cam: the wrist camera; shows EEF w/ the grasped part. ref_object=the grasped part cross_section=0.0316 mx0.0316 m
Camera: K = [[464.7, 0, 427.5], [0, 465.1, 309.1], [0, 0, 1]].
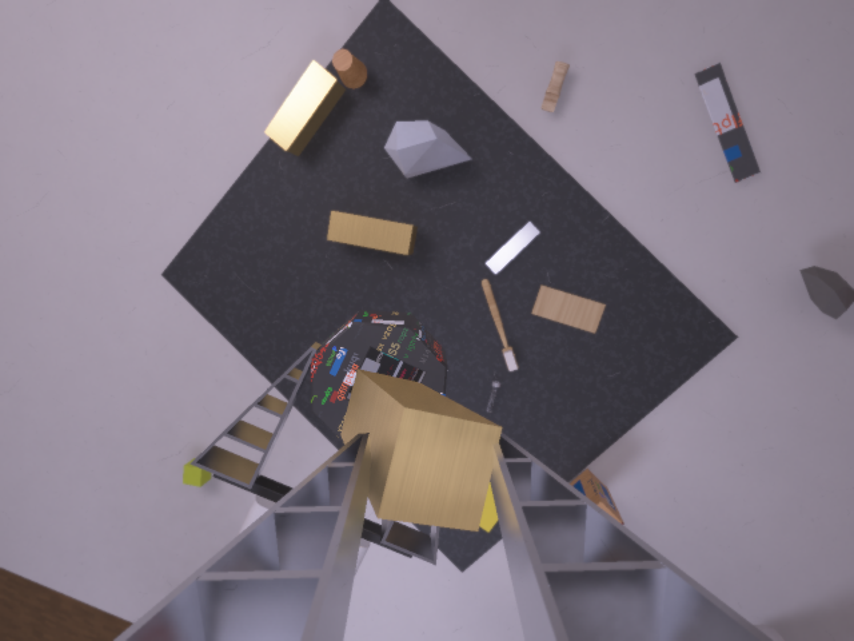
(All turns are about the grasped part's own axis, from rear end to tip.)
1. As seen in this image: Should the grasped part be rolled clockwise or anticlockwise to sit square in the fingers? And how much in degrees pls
15.9° anticlockwise
